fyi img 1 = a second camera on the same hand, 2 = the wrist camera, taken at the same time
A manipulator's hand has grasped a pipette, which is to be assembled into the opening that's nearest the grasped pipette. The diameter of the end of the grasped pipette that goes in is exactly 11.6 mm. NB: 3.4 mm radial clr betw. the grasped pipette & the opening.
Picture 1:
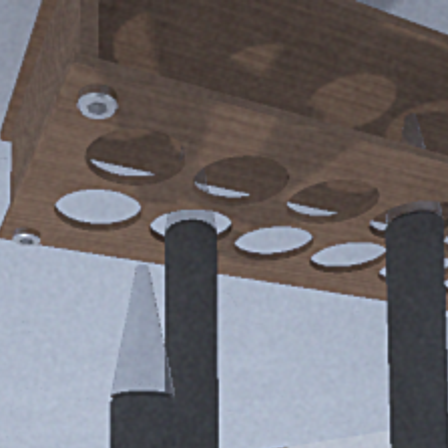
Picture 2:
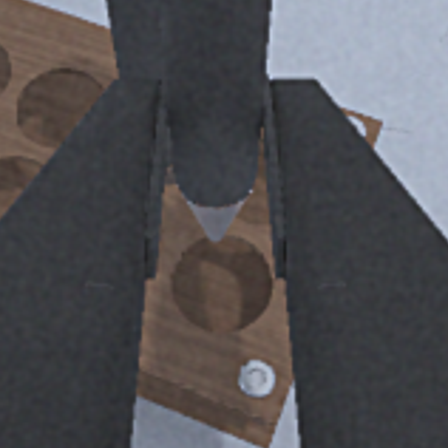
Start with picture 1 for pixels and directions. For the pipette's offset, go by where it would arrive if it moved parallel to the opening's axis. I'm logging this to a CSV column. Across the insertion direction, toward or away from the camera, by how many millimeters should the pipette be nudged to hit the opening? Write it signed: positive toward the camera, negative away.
1.2
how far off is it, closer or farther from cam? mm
farther, 1.2 mm
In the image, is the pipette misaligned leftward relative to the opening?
No
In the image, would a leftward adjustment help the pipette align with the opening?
Yes
